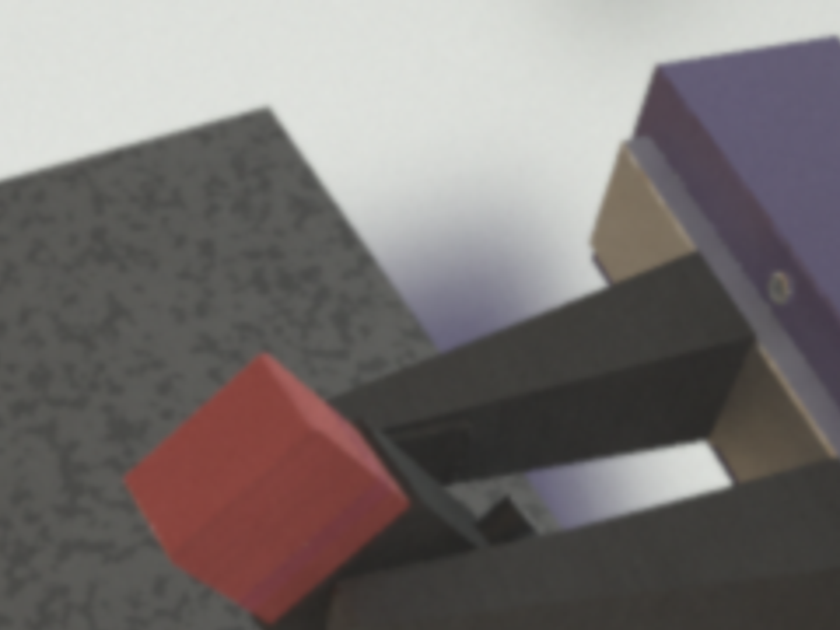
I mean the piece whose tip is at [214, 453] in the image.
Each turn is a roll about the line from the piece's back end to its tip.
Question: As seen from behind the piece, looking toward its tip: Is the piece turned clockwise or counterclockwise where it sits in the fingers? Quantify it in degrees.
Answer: clockwise, 8.7 degrees
